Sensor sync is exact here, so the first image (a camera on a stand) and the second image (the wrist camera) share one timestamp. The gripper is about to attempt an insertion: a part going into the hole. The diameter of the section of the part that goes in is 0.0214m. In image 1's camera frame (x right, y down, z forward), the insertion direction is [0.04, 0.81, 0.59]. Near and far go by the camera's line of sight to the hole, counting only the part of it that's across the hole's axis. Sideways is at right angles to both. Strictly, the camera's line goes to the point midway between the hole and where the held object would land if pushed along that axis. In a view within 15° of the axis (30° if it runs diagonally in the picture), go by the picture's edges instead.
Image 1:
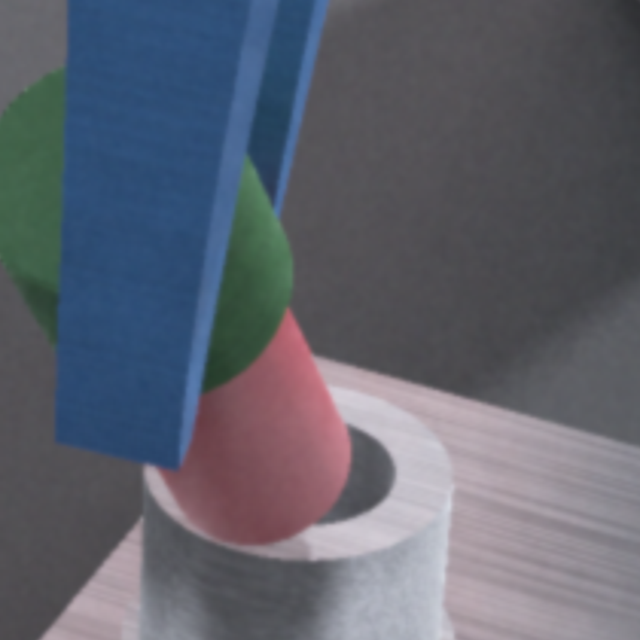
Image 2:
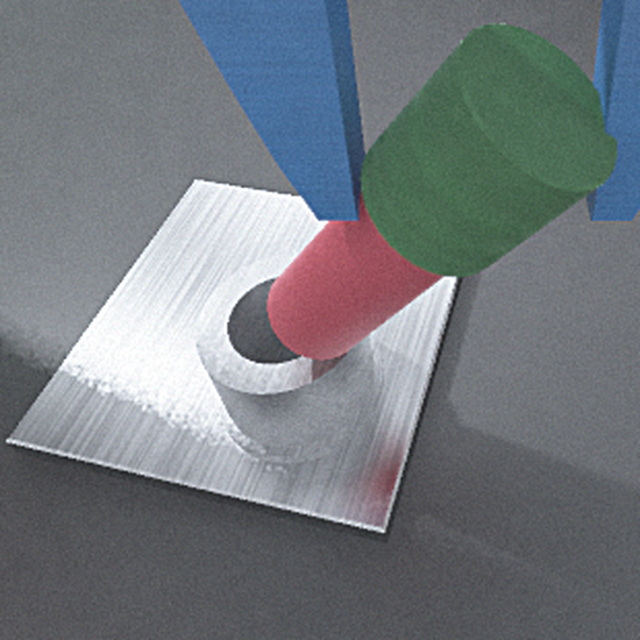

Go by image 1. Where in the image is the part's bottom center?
(258, 460)
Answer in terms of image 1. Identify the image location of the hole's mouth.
(297, 469)
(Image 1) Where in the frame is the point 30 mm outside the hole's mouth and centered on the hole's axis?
(310, 255)
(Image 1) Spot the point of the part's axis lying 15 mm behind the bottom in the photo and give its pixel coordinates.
(231, 409)
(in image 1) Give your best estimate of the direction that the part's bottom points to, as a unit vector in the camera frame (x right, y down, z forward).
[0.33, 0.37, 0.87]
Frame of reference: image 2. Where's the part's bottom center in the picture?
(317, 309)
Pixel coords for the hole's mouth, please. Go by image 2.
(280, 317)
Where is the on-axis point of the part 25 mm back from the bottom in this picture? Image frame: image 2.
(371, 259)
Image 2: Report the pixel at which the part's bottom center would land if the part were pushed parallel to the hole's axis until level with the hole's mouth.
(322, 329)
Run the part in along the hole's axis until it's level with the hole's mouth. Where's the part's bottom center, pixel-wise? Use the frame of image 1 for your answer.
(256, 511)
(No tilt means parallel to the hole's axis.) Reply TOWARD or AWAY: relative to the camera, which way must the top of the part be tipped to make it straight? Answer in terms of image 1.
AWAY
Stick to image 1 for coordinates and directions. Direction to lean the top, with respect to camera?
Away from the camera.
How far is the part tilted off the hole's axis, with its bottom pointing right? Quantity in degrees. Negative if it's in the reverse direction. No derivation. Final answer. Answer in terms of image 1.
13
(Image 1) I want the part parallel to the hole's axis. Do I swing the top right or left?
Right
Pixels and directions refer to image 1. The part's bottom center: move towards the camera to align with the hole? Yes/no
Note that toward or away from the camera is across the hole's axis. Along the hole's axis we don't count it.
No
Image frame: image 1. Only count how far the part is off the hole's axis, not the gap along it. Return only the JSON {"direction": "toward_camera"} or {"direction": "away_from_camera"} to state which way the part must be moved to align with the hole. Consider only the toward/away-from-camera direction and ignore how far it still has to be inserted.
{"direction": "away_from_camera"}
